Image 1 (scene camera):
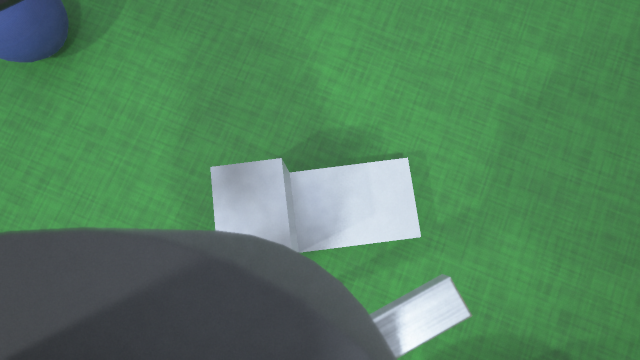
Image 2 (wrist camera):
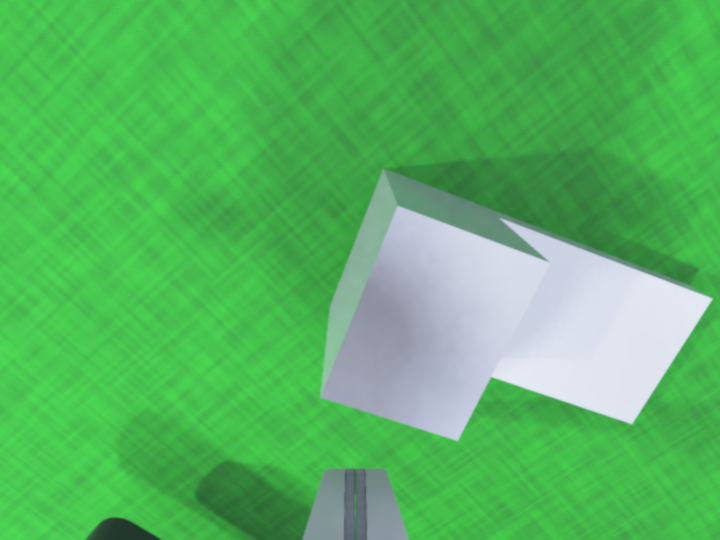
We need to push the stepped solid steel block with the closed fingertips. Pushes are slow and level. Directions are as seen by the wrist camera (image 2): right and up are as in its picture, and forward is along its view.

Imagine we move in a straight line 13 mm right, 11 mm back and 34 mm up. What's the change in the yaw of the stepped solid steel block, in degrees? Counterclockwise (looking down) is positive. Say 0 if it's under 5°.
-9

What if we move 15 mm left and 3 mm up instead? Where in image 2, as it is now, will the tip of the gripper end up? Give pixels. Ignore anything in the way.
(297, 461)

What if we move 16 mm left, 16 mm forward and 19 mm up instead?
(301, 388)
